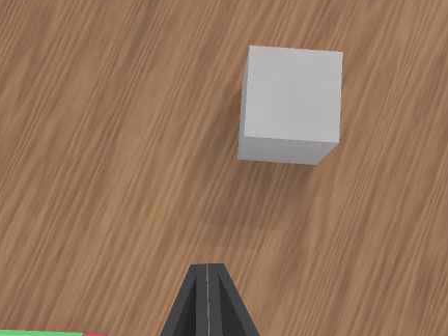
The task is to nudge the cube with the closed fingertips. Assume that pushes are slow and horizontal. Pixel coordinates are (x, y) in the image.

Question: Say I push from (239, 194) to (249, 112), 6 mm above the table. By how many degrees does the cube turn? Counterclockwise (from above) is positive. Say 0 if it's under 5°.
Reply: -39
